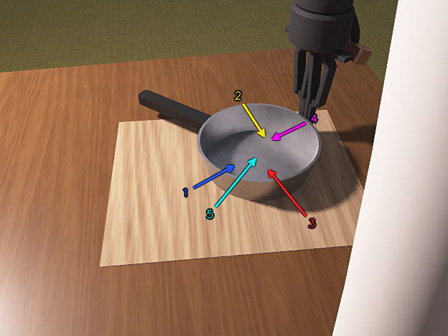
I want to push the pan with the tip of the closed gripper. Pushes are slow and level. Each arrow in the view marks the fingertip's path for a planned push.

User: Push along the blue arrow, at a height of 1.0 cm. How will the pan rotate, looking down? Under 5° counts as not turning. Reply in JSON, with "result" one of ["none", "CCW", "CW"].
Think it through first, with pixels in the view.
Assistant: The push goes from (194, 187) to (233, 166).
In the view, it goes mostly right.
The center of mass is at (252, 152).
The push's line passes through the center of mass.
Pushing right, through the center of mass, slides it with almost no turn.
Answer: {"result": "none"}
